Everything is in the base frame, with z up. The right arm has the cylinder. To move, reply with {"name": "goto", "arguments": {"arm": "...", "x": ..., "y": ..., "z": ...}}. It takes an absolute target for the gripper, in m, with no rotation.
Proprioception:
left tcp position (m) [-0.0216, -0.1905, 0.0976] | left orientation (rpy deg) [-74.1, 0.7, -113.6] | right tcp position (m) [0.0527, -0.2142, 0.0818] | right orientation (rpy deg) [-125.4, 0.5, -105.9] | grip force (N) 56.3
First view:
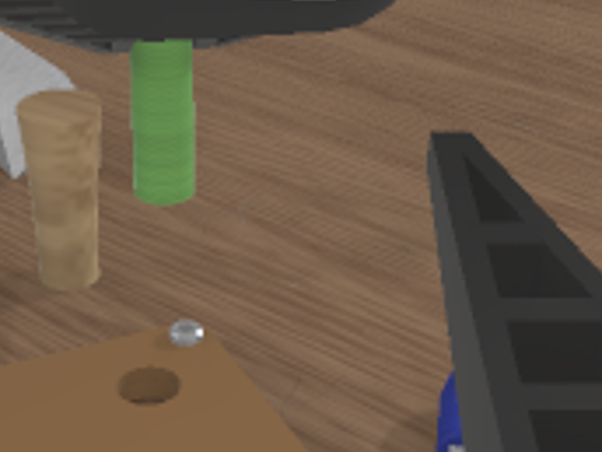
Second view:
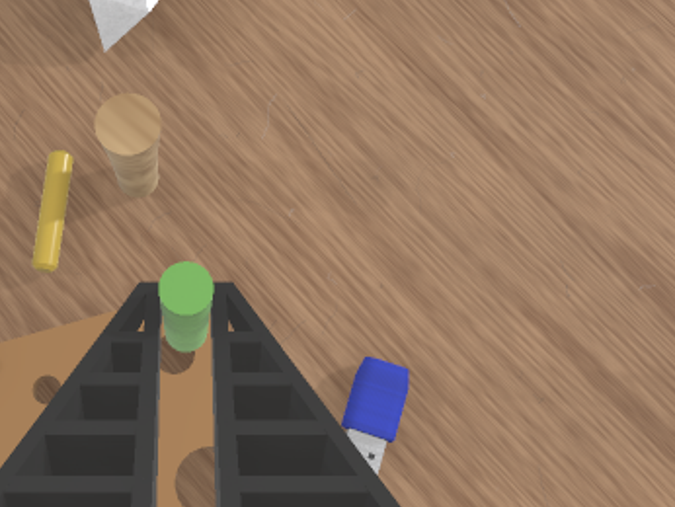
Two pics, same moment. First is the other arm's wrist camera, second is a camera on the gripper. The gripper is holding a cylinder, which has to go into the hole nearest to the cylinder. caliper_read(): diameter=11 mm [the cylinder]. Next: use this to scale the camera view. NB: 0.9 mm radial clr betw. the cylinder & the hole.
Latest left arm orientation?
[-74.1, 0.7, -113.6]
